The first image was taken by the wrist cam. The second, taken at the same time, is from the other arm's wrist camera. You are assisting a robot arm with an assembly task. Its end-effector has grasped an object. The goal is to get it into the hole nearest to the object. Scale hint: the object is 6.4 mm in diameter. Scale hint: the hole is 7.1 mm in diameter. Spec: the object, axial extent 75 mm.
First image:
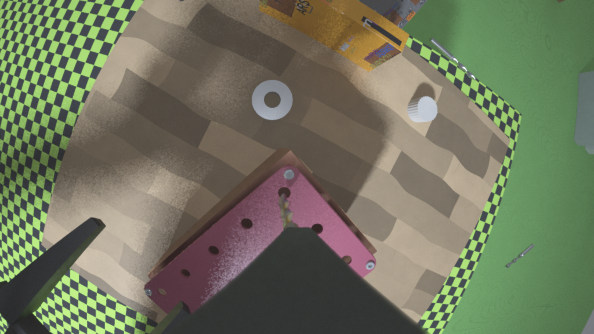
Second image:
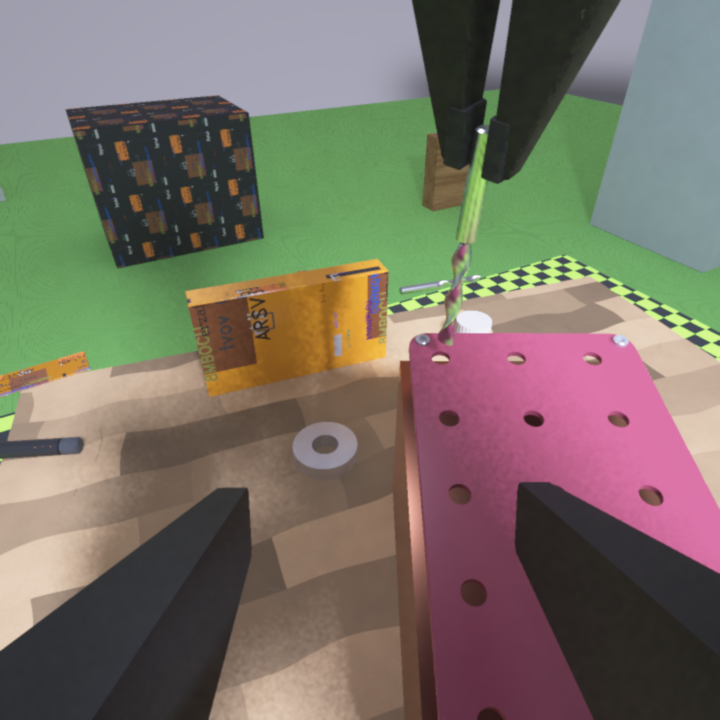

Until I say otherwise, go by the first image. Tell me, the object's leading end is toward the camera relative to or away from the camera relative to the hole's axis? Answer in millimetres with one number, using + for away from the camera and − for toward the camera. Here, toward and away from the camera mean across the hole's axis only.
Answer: 0.7
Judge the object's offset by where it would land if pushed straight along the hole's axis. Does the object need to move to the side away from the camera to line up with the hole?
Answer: No
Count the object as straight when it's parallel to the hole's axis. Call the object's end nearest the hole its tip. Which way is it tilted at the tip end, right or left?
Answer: left
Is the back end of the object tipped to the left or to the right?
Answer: right
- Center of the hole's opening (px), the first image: [284, 193]
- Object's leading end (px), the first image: [283, 199]
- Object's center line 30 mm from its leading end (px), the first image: [288, 219]
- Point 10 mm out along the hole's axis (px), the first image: [283, 198]
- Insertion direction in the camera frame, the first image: [-0.03, -0.18, 0.98]
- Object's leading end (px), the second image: [445, 341]
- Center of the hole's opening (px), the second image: [440, 357]
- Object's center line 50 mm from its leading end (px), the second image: [470, 215]
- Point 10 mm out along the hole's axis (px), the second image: [443, 339]
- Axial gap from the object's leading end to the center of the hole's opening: 9.1 mm
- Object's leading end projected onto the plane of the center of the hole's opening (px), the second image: [442, 358]
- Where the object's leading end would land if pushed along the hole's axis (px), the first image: [284, 194]
